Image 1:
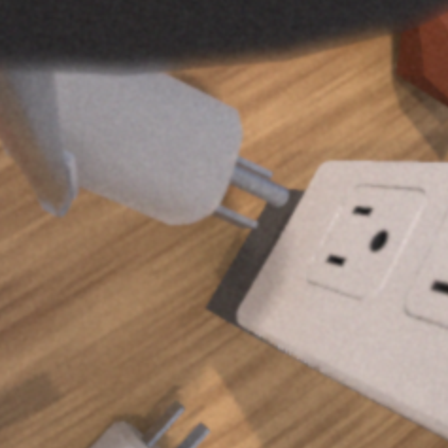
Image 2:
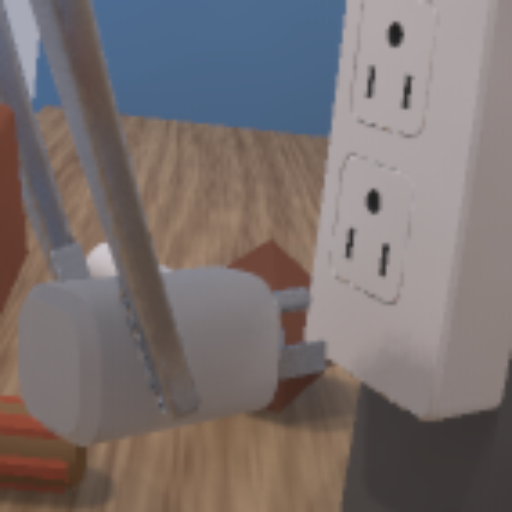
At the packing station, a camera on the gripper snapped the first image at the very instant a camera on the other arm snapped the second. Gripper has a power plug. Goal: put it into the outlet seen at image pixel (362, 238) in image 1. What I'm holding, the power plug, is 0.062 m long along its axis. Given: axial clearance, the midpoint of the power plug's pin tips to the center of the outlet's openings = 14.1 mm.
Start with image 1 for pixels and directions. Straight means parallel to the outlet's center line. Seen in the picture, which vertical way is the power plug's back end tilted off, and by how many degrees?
Down, 9°

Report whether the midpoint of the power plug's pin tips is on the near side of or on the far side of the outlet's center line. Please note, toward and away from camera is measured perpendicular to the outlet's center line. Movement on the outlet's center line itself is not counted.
Far side

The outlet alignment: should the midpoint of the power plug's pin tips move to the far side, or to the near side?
Near side

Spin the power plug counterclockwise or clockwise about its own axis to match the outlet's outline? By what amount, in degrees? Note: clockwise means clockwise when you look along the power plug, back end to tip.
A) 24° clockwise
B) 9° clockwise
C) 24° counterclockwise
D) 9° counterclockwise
B

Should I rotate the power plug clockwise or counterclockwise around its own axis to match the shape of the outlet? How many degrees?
Clockwise, 9°
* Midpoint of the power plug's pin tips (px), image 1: (270,199)
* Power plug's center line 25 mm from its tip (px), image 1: (178,157)
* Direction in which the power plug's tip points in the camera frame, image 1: [0.89, 0.38, 0.24]
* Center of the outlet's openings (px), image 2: (369,228)
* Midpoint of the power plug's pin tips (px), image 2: (304,325)
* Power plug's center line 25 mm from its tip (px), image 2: (211,341)
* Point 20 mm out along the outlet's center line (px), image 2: (291,231)
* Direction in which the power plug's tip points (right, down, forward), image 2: [0.75, 0.04, 0.66]
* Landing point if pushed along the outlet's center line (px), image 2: (358,319)
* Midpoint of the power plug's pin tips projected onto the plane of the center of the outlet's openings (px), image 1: (312,230)
